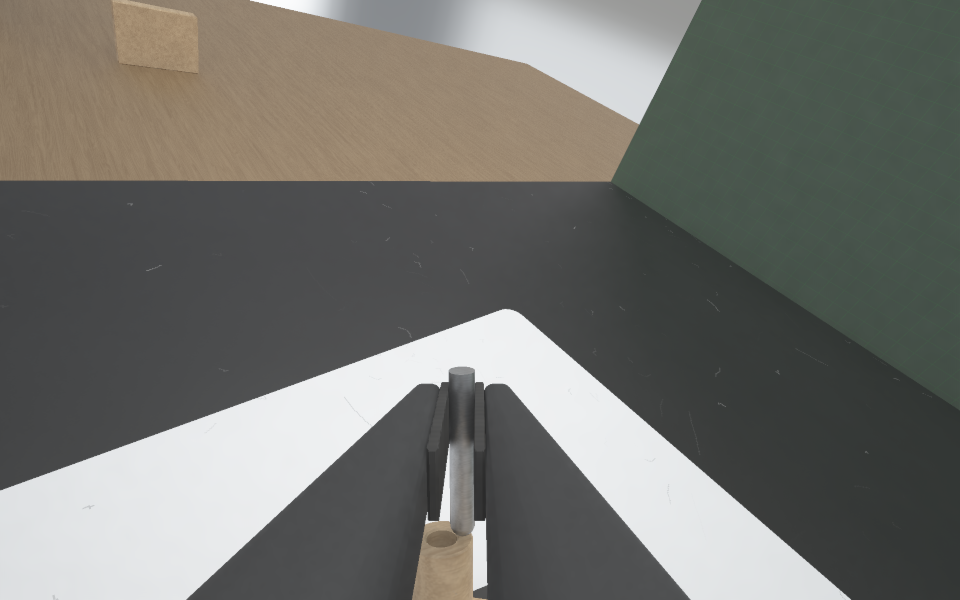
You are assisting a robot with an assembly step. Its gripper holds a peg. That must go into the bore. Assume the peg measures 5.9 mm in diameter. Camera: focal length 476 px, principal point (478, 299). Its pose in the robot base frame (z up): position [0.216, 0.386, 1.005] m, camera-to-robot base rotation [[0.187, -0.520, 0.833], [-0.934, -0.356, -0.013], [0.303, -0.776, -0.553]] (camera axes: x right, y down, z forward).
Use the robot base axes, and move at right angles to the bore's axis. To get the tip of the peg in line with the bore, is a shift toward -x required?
Yes

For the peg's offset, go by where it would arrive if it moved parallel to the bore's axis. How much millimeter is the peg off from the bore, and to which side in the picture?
4.9 mm to the right

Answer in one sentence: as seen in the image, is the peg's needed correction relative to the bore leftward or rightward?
Its needed correction is leftward.

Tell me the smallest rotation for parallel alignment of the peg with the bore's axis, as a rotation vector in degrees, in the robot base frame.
[0, 5, -2]

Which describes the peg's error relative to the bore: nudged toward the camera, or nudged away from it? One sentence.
It's nudged away from the camera.

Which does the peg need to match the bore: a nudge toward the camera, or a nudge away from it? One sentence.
It needs a nudge toward the camera.

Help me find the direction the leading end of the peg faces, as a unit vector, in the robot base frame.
[-0.37, -0.35, -0.86]

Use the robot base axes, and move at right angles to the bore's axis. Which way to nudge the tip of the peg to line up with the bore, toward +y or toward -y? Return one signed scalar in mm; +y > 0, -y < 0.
4.5

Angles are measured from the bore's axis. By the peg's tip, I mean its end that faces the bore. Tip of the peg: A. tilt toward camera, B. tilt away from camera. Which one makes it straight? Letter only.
A

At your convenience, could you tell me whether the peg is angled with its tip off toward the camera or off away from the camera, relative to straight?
Away
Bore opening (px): (441, 537)
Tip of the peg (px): (462, 533)
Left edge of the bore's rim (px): (426, 537)
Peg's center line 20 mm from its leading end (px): (462, 454)
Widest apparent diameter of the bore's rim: 31 px
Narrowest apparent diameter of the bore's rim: 18 px
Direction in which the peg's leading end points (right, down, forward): [0.00, 0.99, 0.17]
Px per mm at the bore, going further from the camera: 2.5
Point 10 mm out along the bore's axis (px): (441, 495)

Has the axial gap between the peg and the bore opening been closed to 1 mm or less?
Yes
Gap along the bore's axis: 0.2 mm
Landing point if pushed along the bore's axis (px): (462, 534)
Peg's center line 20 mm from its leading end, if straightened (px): (463, 451)
